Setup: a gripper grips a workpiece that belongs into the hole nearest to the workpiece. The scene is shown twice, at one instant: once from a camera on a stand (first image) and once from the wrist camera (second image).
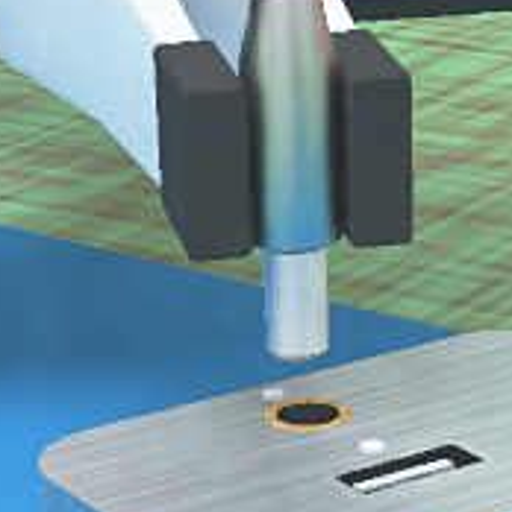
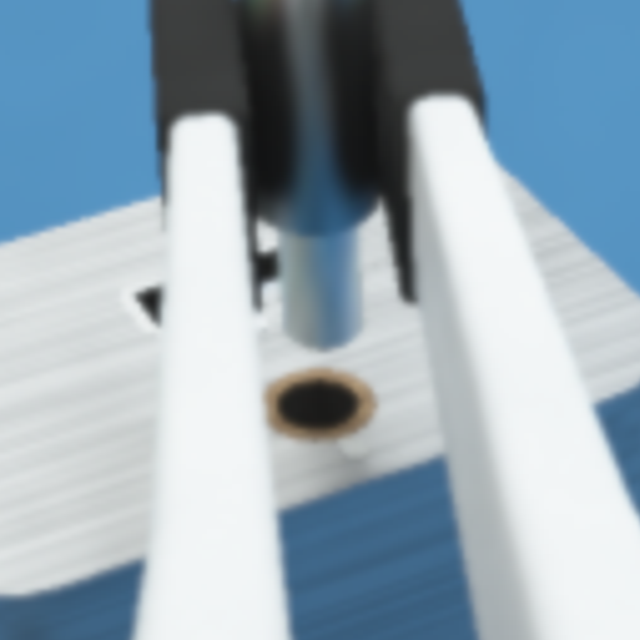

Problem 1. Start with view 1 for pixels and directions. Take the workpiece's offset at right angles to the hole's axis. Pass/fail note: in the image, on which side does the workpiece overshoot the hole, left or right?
Left
